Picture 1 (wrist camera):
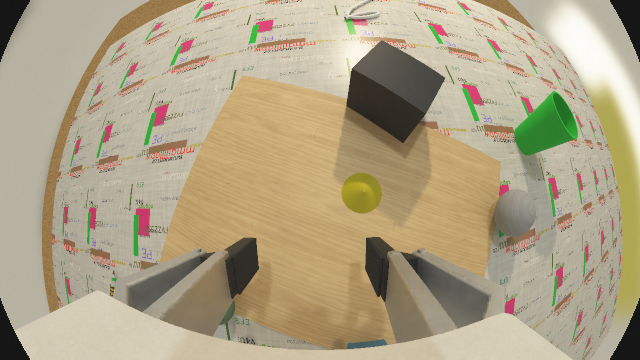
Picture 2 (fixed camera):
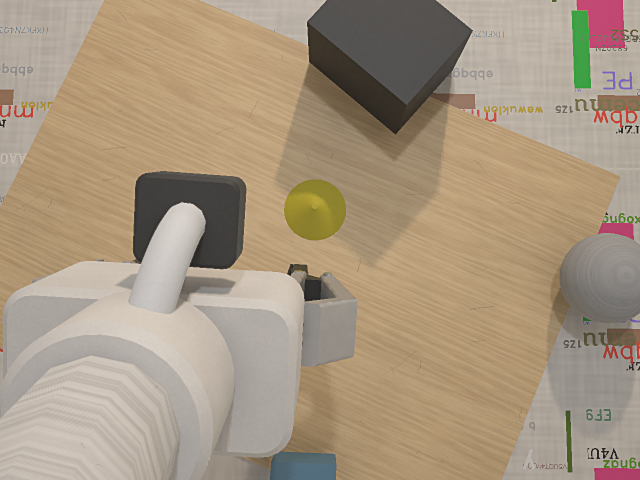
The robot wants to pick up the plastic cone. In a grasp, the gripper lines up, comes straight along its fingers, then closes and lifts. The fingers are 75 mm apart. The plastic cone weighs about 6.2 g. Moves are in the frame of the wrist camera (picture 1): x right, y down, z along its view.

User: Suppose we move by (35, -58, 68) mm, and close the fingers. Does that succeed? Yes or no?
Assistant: No
